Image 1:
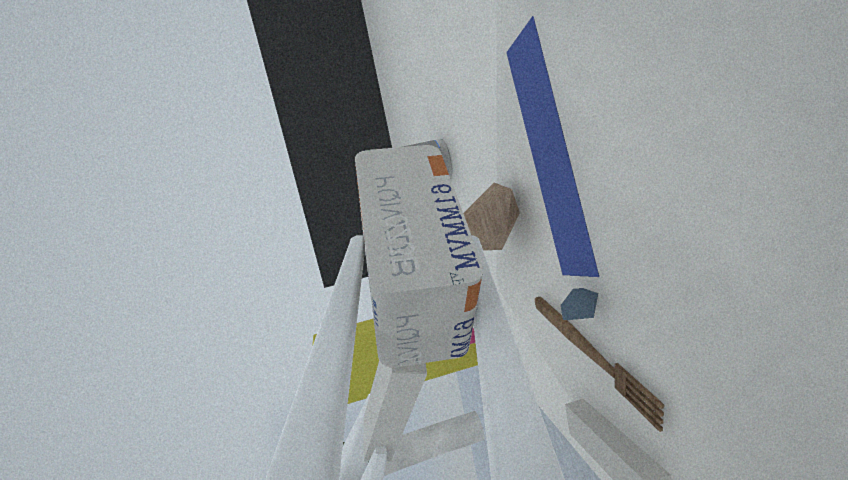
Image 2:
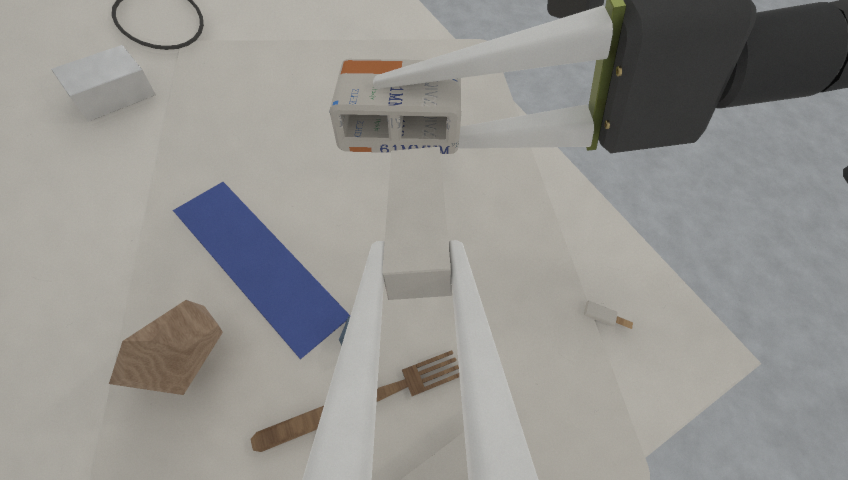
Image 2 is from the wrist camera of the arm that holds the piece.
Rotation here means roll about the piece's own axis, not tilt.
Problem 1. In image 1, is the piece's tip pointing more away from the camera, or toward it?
toward
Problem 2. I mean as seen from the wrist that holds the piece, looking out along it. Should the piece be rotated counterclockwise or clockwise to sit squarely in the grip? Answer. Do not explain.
clockwise
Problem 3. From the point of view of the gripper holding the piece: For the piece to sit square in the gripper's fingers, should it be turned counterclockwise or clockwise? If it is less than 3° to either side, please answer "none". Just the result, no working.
clockwise
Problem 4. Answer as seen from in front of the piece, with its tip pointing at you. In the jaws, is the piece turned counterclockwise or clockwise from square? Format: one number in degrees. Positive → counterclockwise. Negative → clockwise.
-5
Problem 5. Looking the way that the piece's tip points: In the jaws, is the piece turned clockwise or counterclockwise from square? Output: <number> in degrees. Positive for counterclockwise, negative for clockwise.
5
